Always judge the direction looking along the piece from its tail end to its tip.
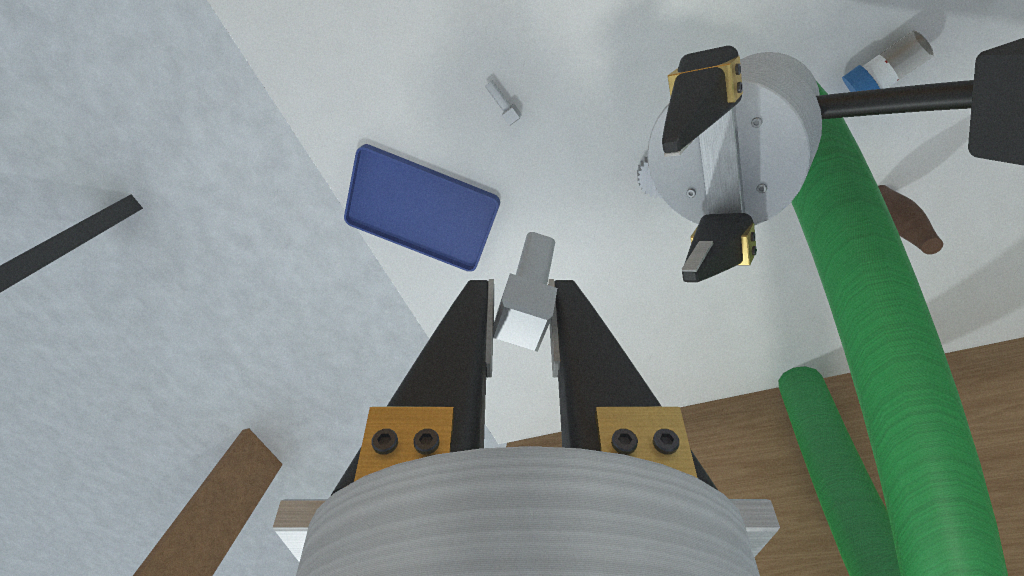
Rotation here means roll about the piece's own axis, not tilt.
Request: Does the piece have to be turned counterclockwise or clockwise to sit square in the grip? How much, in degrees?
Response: Counterclockwise, 15°
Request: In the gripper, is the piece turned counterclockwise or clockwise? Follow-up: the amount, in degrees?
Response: Clockwise, 15°
